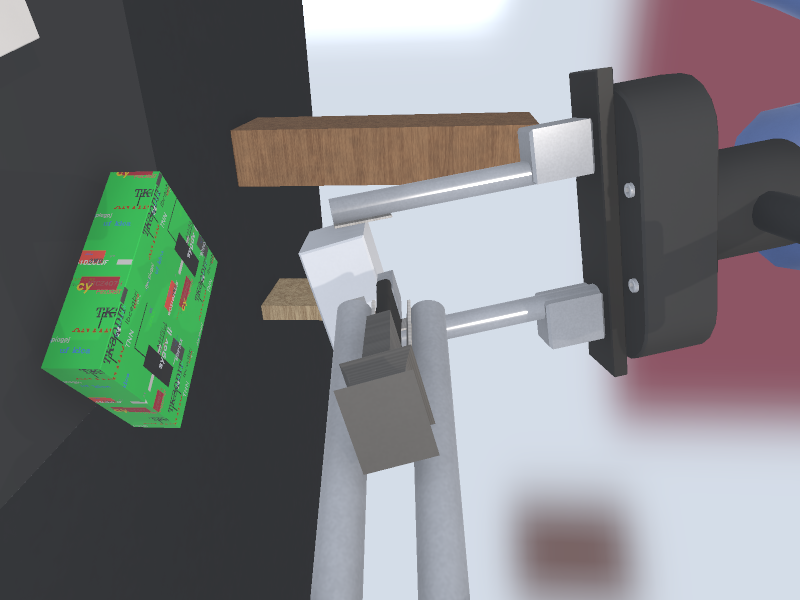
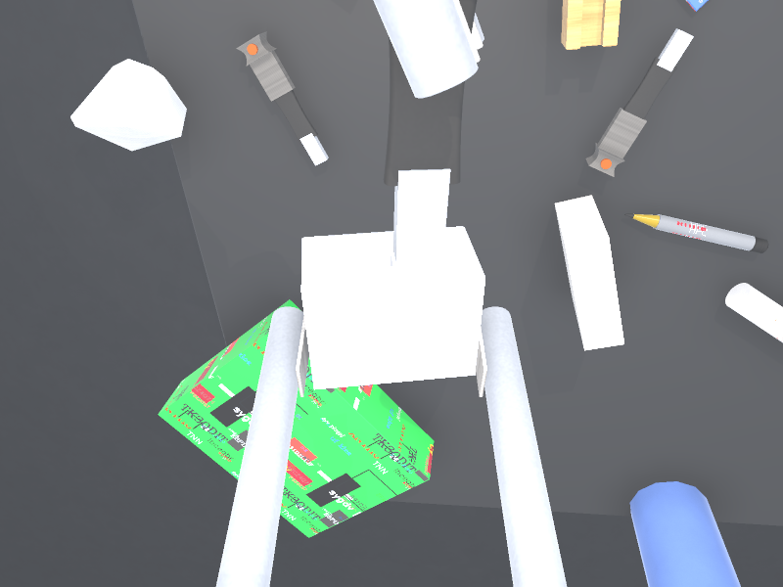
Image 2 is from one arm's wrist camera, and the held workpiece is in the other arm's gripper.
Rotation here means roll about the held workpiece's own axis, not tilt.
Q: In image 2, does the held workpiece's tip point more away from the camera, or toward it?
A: away
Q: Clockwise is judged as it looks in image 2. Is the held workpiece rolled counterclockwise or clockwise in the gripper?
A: counterclockwise
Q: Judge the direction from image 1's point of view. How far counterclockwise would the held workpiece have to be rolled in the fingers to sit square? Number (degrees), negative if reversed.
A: -17
